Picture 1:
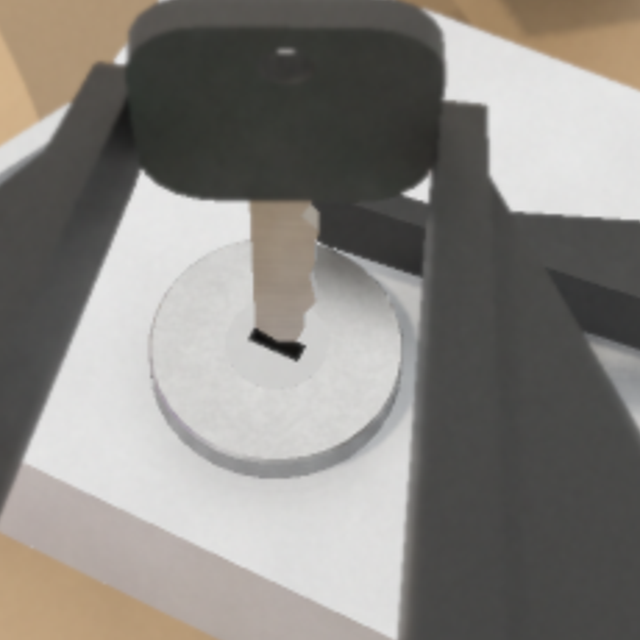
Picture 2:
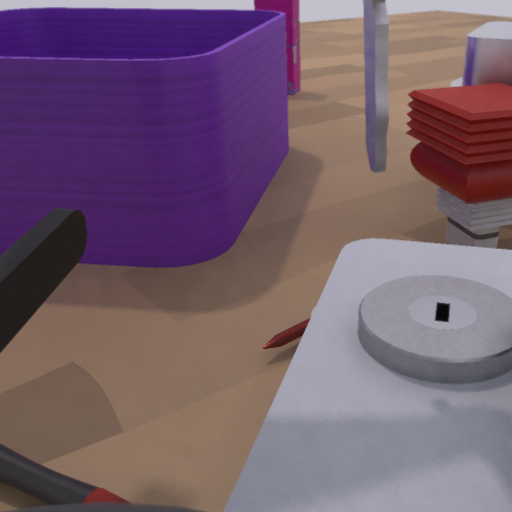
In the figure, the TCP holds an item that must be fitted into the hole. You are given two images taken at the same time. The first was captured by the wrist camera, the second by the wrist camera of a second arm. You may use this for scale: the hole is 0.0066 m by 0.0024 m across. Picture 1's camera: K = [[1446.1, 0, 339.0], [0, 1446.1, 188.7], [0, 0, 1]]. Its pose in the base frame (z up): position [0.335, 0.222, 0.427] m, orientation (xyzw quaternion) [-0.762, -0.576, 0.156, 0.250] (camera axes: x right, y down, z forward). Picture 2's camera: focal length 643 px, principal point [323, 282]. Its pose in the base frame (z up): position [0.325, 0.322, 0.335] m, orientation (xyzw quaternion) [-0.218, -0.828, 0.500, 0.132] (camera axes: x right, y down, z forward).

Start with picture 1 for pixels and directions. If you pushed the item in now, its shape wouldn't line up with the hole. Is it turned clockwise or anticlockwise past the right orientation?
It's turned anticlockwise past it.
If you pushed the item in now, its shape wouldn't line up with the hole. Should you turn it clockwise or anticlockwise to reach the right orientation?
Turn it clockwise.
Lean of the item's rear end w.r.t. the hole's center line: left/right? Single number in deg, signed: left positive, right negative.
+1.2
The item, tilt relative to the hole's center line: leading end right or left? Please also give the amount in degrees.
1.2° right
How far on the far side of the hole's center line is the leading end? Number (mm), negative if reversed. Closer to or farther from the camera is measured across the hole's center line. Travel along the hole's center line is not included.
-13.5
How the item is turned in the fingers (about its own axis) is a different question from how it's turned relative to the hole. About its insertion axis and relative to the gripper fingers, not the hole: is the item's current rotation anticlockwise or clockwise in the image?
anticlockwise
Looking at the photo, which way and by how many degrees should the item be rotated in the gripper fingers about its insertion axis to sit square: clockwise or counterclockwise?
clockwise, 6.9°
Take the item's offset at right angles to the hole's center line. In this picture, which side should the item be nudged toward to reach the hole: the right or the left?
It should be nudged toward the left.
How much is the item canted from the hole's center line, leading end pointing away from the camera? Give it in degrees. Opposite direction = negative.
+2.6
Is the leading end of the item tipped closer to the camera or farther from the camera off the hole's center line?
farther
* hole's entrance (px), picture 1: [276, 342]
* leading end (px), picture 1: [287, 332]
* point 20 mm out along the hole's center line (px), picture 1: [279, 253]
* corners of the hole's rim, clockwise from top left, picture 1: [256, 323], [306, 346], [297, 362], [247, 339]
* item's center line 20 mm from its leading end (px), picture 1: [287, 228]
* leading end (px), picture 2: [377, 170]
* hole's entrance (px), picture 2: [442, 312]
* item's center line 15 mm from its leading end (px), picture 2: [376, 68]
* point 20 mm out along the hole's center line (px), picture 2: [453, 207]
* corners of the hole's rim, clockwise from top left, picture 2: [436, 302], [450, 304], [448, 322], [434, 320]
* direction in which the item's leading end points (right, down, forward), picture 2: [0.05, 0.89, 0.46]
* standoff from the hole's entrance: 27.6 mm
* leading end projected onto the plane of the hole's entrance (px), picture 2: [371, 323]
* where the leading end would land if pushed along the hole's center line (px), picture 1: [282, 449]
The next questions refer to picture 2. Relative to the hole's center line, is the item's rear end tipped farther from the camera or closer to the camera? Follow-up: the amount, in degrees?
0.2° farther
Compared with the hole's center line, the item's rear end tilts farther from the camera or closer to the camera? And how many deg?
0.2° farther
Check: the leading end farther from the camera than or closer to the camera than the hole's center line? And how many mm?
5.8 mm closer
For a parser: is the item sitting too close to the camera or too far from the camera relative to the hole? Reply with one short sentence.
It is too close to the camera.
